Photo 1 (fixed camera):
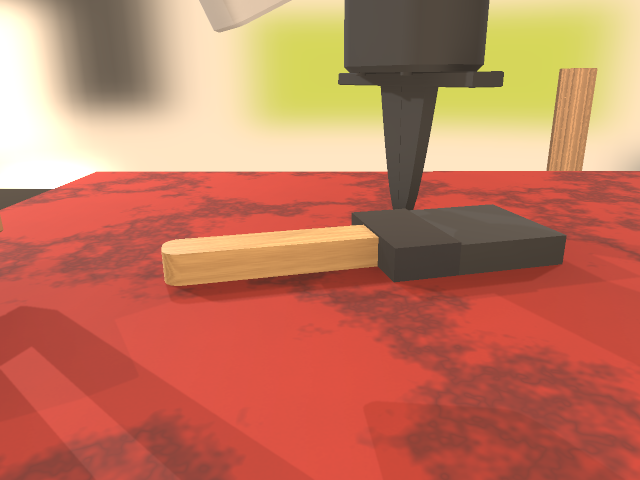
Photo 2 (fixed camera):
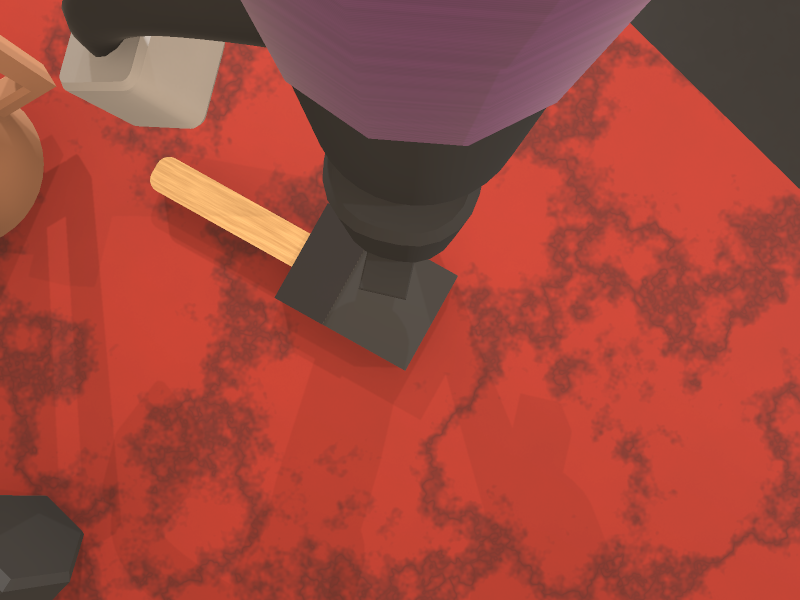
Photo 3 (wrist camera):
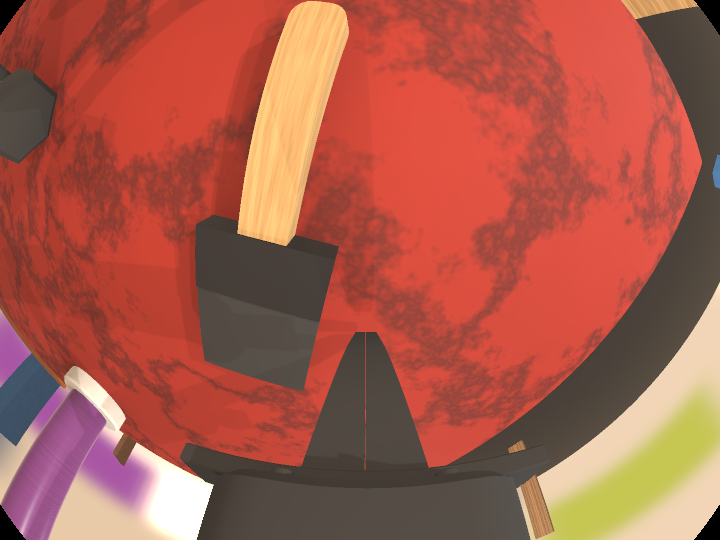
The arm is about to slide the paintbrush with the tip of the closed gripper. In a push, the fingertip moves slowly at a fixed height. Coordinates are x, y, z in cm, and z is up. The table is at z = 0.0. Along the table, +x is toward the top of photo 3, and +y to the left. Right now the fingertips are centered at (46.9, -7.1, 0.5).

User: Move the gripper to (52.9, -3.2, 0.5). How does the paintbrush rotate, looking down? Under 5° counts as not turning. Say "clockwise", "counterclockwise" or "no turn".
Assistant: counterclockwise

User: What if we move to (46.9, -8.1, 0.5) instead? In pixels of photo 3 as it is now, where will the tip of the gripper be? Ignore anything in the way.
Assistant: (391, 336)
